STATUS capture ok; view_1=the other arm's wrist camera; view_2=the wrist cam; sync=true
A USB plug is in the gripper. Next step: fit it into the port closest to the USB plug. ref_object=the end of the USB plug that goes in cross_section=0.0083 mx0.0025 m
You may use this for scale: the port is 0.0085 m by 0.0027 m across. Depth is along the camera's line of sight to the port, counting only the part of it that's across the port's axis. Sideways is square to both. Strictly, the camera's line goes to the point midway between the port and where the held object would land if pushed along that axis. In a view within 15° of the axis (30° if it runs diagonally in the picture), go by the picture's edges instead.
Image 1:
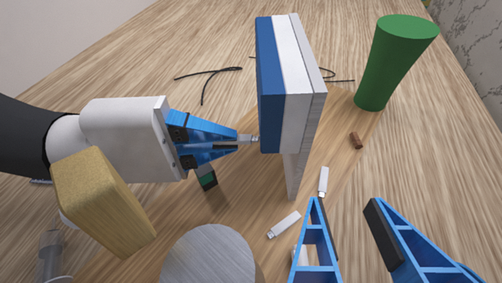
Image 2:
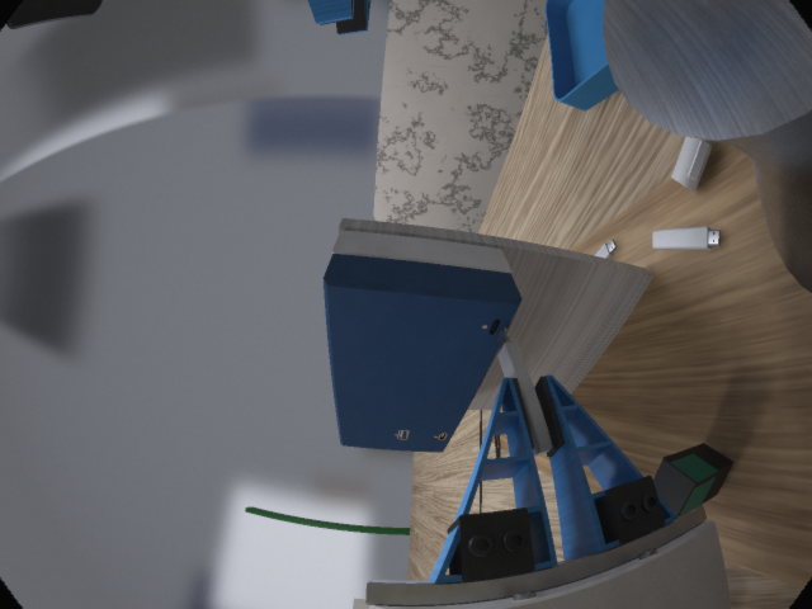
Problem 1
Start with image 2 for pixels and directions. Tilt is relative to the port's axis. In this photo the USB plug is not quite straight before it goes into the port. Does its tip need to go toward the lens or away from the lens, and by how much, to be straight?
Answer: Away from the lens, 13°

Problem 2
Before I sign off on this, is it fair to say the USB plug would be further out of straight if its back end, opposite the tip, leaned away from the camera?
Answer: Yes

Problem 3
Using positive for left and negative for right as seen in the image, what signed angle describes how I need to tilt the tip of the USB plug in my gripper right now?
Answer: -4°

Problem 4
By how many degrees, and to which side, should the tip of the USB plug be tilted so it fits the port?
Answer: 4° to the right

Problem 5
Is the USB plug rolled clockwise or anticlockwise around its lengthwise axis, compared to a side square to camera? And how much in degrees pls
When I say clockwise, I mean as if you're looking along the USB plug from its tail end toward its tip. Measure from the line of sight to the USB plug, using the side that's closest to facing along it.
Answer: 26° clockwise

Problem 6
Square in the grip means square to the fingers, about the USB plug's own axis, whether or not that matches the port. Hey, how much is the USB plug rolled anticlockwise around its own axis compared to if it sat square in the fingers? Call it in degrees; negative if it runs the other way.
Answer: -1

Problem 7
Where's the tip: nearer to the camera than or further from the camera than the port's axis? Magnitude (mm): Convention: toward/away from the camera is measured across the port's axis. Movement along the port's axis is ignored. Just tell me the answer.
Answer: 3.7 mm further

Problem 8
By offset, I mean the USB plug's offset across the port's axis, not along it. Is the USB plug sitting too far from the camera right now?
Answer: Yes
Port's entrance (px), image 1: x=259, y=138
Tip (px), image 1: x=258, y=139
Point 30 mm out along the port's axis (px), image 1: x=229, y=139
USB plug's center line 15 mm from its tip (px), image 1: x=244, y=139
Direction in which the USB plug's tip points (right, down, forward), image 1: [0.97, -0.01, -0.25]
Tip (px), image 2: x=501, y=333
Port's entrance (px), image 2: x=494, y=327
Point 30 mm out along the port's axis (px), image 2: x=511, y=392
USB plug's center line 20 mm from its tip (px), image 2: x=517, y=378
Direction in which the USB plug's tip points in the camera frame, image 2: [-0.14, -0.77, 0.62]
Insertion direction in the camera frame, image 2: [0.01, -0.65, 0.76]
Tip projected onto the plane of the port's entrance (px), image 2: x=501, y=331
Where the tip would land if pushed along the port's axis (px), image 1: x=259, y=139
